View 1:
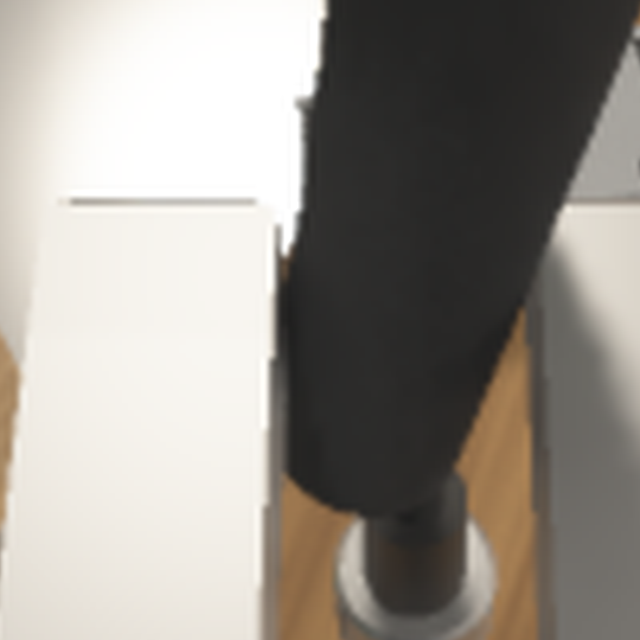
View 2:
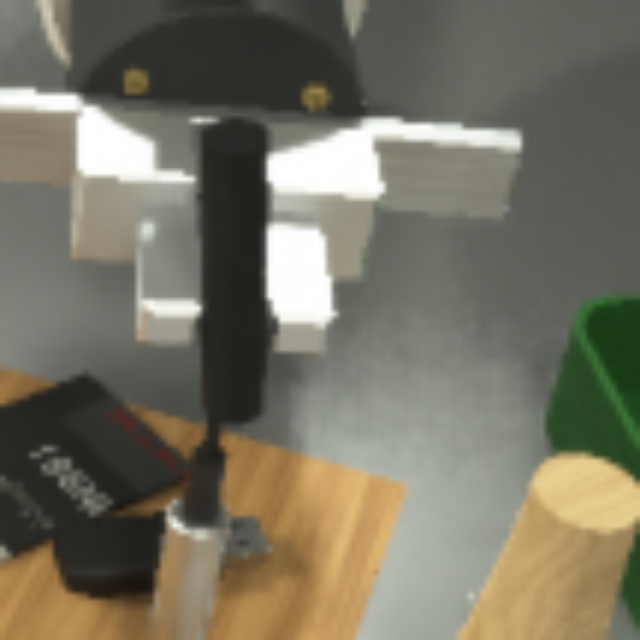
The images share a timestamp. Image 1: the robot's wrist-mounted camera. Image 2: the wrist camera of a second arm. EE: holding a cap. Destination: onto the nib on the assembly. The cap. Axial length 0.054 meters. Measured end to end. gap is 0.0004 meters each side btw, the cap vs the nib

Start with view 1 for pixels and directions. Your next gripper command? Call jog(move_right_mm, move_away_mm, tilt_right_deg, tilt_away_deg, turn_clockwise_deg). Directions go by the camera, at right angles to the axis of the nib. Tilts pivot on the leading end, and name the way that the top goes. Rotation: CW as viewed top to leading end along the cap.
jog(2.7, -0.1, -7, 0, 0)
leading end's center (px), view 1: (367, 427)
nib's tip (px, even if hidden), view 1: (416, 440)
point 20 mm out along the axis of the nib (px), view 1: (418, 273)
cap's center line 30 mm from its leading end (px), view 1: (445, 130)
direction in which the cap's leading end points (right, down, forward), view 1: [-0.12, 0.50, 0.86]
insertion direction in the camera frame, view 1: [0.00, 0.50, 0.87]
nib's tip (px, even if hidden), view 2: (216, 413)
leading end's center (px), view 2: (233, 406)
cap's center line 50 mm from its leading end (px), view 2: (236, 157)
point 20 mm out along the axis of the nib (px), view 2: (231, 320)
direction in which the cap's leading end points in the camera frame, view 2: [0.06, 0.82, 0.58]
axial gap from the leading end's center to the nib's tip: 1.8 mm
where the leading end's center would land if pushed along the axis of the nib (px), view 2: (231, 414)
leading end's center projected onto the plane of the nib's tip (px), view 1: (367, 439)
